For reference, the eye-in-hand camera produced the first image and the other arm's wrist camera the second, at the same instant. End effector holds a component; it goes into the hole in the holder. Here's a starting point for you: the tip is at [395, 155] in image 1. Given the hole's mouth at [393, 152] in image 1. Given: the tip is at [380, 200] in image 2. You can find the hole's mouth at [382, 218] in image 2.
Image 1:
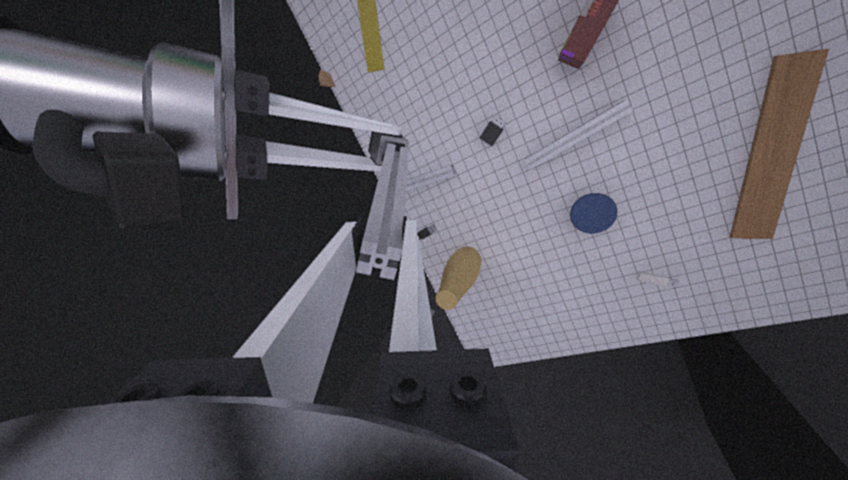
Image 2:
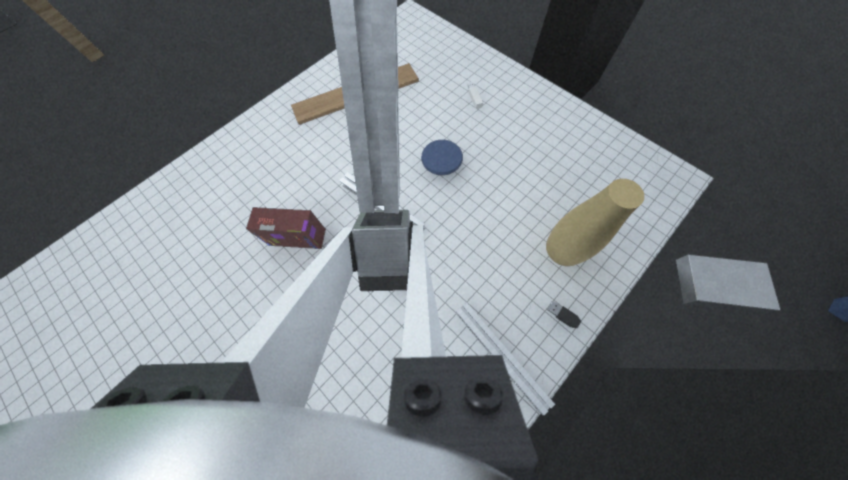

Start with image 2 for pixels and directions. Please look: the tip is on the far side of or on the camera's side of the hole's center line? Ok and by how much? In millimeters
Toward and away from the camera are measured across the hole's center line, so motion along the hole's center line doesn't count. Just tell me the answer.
Camera's side, 0.2 mm

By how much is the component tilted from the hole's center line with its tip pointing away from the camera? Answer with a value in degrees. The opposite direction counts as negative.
20

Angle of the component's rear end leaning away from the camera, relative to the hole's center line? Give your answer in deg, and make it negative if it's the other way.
-20

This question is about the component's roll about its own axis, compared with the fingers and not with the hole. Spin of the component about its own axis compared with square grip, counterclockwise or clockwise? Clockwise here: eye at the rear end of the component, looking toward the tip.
Clockwise

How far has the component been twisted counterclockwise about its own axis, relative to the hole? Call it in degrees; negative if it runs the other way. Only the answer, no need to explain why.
0
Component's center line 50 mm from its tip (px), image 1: [391, 182]
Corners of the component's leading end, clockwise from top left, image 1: [387, 143], [408, 148], [403, 168], [383, 163]
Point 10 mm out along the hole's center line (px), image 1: [397, 157]
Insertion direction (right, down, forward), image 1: [-0.37, -0.54, 0.76]
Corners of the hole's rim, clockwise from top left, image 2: [366, 212], [402, 211], [400, 225], [359, 226]
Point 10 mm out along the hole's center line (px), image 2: [380, 194]
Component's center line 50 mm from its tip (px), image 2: [370, 62]
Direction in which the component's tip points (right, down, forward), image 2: [-0.04, 0.71, 0.71]
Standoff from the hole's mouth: 7.7 mm
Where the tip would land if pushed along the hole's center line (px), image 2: [382, 218]
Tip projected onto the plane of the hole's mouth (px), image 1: [392, 152]

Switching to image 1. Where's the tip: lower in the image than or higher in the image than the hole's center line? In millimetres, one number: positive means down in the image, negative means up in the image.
-0.1
